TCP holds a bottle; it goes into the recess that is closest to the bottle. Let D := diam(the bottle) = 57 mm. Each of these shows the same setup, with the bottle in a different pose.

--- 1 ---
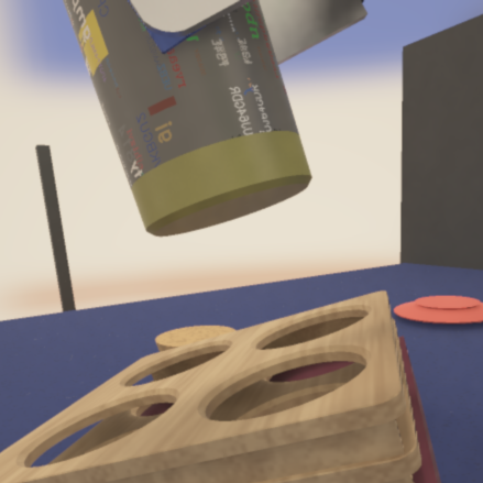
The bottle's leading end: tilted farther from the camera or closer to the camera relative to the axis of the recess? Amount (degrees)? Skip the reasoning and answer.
Closer, 2.7°
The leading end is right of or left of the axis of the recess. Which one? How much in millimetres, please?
Right, 1.2 mm
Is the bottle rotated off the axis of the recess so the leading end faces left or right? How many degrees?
Right, 0.1°
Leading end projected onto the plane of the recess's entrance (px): (285, 374)

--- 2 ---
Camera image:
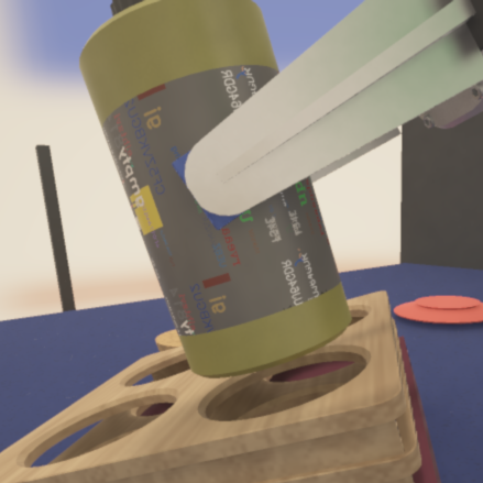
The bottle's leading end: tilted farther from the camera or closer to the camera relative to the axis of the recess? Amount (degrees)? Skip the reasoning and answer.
0.0°
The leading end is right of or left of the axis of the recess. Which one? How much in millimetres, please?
0.0 mm
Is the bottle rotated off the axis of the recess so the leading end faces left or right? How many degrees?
0.0°
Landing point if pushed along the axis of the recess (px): (283, 378)

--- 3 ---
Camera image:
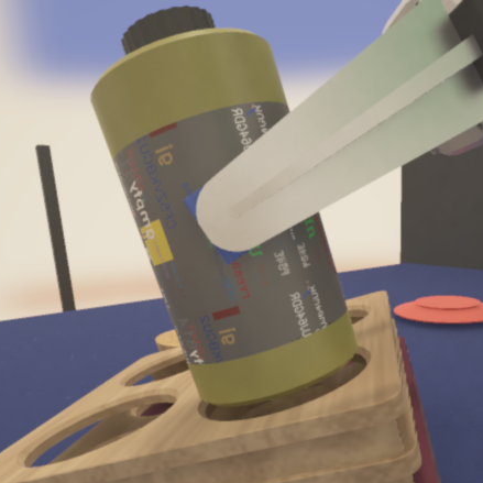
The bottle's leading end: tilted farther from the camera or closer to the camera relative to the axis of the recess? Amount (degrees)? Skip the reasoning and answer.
Farther, 0.1°
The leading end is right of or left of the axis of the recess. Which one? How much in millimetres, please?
Left, 0.5 mm
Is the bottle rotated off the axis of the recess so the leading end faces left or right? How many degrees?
Left, 0.1°
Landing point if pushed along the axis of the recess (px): (282, 378)

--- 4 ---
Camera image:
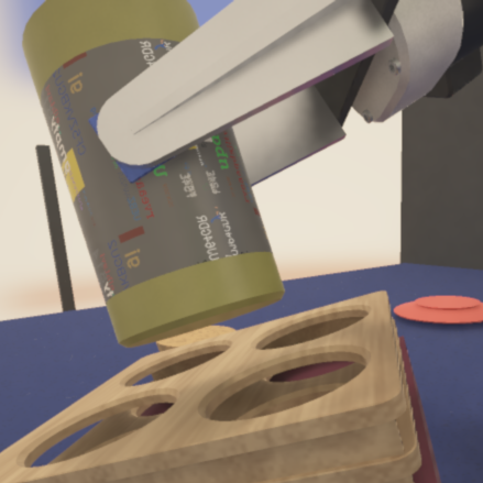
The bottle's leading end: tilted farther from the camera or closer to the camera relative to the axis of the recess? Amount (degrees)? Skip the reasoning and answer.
Closer, 10.3°
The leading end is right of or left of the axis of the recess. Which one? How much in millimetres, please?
Left, 18.7 mm
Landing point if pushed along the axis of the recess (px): (231, 395)

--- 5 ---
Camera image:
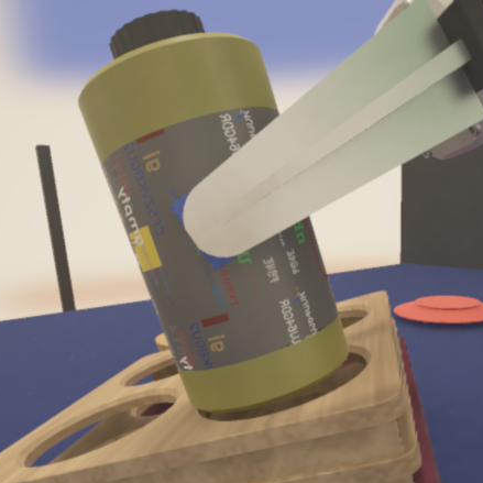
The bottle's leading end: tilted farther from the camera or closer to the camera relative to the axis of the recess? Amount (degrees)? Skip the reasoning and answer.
Farther, 0.6°
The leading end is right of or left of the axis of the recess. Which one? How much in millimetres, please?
Left, 3.9 mm
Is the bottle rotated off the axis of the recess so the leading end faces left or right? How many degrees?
0.0°
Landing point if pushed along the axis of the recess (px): (272, 382)

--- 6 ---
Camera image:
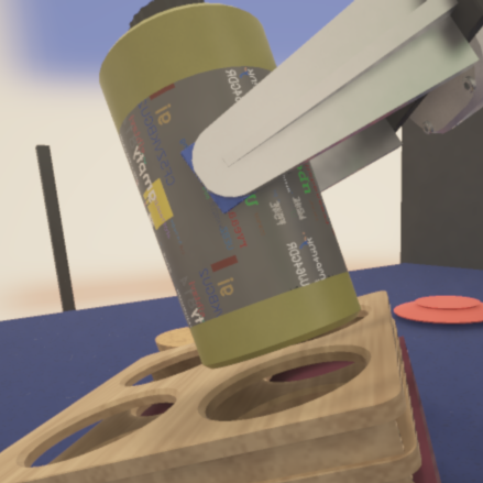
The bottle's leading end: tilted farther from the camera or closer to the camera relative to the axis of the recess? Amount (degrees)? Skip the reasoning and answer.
Closer, 8.2°
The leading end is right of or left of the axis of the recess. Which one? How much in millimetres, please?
Right, 4.1 mm
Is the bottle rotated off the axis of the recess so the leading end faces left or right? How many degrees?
Right, 1.5°
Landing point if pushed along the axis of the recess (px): (294, 374)

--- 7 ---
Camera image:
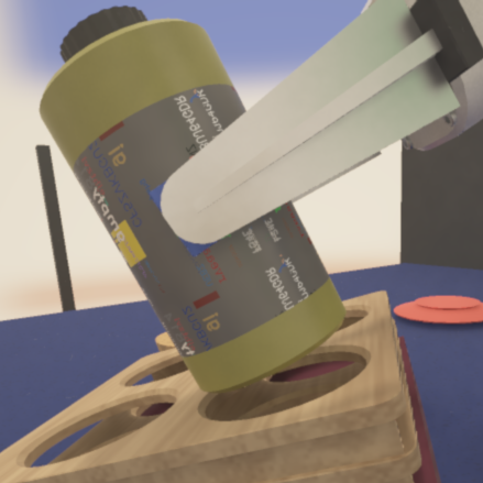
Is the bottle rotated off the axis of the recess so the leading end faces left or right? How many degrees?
Right, 10.0°
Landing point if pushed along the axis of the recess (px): (283, 376)
